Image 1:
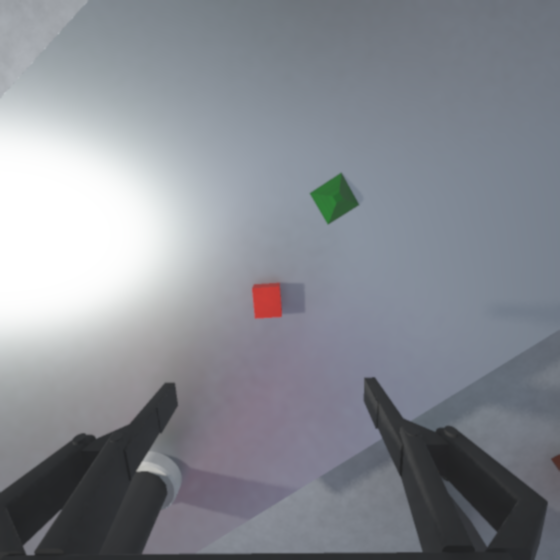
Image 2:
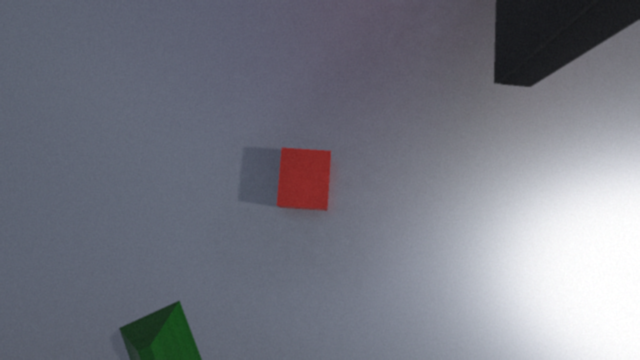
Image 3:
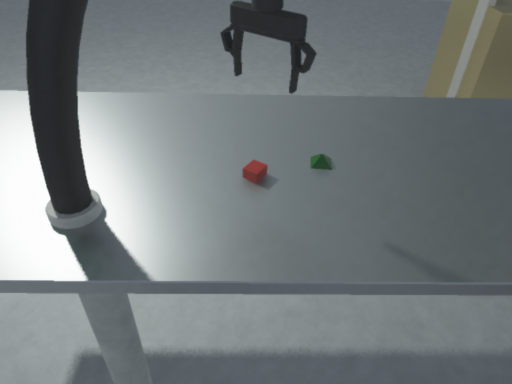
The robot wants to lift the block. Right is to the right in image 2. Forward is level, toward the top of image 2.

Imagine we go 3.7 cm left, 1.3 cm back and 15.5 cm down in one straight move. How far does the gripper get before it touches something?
All the way
